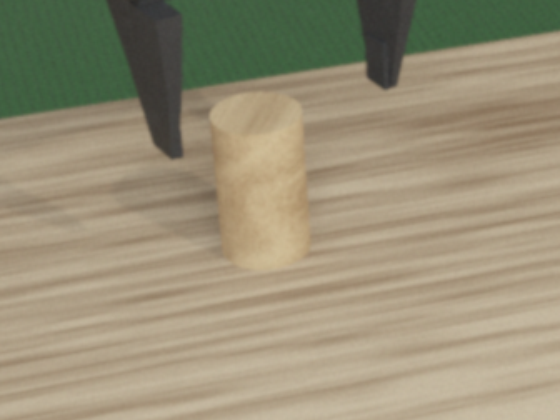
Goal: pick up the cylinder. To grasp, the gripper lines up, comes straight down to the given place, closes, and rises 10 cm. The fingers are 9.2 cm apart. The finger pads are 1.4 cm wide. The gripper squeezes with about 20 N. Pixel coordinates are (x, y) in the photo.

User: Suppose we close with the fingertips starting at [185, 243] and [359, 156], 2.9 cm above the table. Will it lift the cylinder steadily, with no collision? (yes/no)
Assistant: yes
